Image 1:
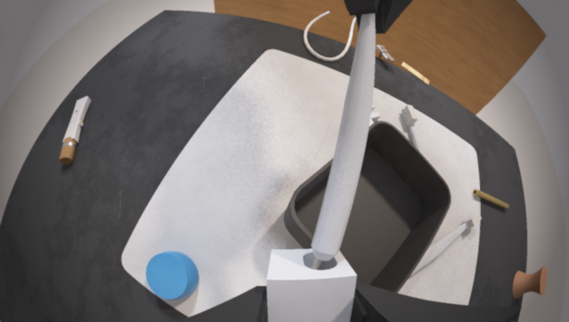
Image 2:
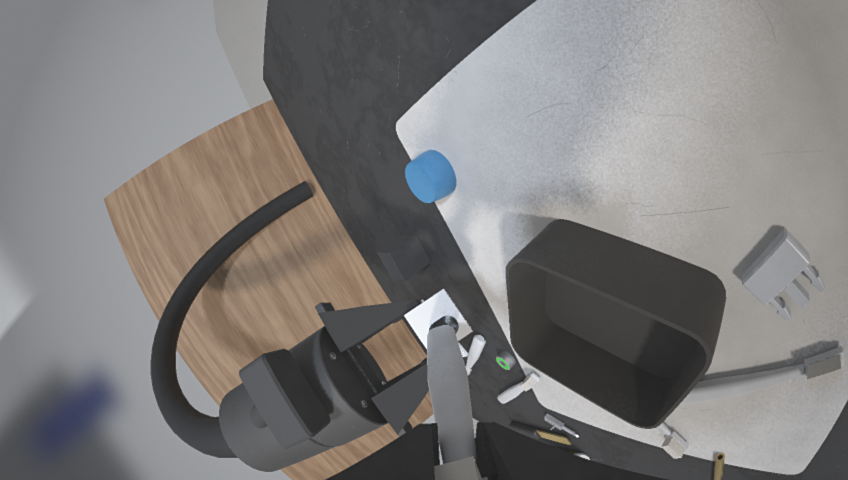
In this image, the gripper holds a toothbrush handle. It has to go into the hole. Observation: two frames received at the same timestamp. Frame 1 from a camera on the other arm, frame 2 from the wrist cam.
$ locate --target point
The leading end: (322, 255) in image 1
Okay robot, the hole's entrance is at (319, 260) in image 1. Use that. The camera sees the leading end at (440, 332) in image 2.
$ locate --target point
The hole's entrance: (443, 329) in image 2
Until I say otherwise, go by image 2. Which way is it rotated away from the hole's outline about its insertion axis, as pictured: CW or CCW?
CW
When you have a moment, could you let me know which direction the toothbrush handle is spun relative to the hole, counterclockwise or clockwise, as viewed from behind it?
Clockwise
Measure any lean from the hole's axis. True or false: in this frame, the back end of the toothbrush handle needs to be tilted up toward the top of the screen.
True
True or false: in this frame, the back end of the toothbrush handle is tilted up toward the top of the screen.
False
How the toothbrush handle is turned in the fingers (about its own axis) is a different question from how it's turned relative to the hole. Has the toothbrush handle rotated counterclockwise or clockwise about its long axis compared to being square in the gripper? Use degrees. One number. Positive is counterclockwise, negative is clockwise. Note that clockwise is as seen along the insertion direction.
19
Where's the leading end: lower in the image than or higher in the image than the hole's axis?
lower
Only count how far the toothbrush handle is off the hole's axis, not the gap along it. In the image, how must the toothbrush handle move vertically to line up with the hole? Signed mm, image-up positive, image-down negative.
+1.9 mm
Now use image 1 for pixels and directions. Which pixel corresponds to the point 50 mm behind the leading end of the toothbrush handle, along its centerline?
(355, 123)
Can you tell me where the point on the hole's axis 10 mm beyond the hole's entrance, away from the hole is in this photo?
(320, 236)
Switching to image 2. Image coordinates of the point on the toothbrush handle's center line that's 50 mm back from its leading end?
(446, 369)
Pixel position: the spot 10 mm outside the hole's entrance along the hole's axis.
(442, 330)
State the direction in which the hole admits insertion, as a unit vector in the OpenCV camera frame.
[0.10, 0.20, 0.97]
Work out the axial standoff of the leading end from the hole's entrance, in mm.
3.0 mm
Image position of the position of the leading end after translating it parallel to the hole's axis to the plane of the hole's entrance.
(440, 332)
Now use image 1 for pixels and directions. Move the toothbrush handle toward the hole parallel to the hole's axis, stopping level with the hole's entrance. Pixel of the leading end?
(322, 262)
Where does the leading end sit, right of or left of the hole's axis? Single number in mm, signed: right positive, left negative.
1.1
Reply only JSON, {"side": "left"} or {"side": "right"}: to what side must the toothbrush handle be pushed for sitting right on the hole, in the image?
{"side": "left"}
